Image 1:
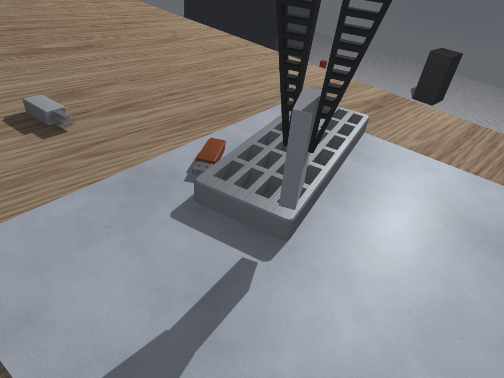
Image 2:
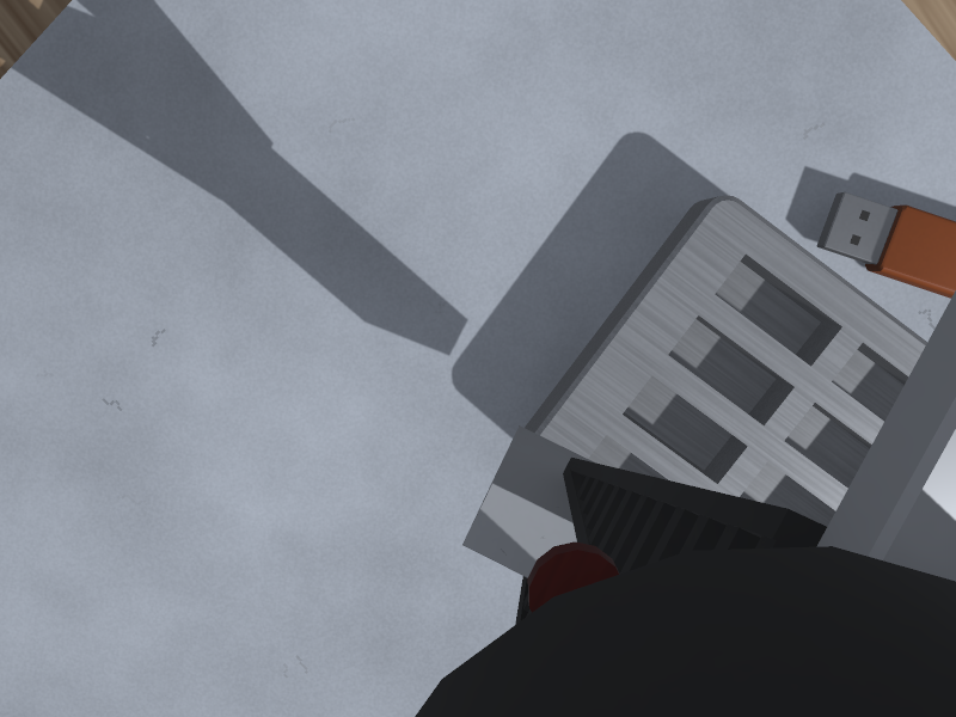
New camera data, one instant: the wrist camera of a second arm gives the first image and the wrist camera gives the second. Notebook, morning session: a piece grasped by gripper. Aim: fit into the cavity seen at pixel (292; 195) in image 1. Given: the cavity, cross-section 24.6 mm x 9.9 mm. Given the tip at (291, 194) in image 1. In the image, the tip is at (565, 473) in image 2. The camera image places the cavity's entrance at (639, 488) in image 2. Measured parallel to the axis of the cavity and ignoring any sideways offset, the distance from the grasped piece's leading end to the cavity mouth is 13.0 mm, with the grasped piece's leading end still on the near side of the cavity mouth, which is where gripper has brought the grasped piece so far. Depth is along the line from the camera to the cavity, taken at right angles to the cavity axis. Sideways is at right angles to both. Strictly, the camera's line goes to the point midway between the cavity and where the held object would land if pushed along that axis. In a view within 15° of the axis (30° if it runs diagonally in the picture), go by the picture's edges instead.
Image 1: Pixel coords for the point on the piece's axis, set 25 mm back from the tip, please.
(298, 157)
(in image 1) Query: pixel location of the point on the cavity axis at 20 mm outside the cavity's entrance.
(298, 167)
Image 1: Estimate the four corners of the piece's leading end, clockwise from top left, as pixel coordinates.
(289, 179), (304, 183), (295, 210), (278, 205)
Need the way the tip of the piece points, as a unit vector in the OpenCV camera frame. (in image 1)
[-0.05, 0.75, 0.66]
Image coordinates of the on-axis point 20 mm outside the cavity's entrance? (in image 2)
(658, 518)
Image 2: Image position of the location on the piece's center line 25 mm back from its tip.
(564, 501)
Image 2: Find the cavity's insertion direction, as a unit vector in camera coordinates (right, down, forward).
[0.01, -0.12, 0.99]
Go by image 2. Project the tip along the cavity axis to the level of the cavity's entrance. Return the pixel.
(559, 457)
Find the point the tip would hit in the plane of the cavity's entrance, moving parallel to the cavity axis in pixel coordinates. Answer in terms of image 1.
(287, 212)
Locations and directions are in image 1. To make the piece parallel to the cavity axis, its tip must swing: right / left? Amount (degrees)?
2 deg left
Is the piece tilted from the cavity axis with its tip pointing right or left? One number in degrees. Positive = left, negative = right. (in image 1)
-2
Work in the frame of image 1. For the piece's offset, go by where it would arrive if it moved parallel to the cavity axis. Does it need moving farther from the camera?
Yes.
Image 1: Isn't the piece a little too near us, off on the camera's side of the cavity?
Yes
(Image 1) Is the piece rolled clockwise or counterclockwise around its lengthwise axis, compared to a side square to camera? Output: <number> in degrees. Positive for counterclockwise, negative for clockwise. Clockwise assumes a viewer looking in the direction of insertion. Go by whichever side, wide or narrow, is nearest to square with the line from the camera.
-7
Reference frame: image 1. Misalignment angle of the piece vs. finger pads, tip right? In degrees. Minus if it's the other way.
2
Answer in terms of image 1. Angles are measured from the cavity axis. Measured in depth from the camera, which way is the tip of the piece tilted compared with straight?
Away from the camera
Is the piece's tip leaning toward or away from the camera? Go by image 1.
It's leaning away from the camera.
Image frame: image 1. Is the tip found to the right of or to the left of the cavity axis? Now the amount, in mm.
0.4 mm left
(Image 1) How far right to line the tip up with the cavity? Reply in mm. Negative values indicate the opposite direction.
0.4
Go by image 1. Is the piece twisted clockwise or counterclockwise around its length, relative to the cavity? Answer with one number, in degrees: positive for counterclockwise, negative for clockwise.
11
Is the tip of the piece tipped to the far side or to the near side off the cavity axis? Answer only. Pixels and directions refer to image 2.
far side
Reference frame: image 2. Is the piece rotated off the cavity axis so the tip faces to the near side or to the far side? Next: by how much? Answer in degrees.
6 deg to the far side
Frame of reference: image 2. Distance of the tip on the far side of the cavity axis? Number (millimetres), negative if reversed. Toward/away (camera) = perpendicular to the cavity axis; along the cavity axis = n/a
-13.4
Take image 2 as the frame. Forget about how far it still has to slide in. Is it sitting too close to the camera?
Yes
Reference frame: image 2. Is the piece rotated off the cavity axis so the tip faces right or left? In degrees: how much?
3 deg right
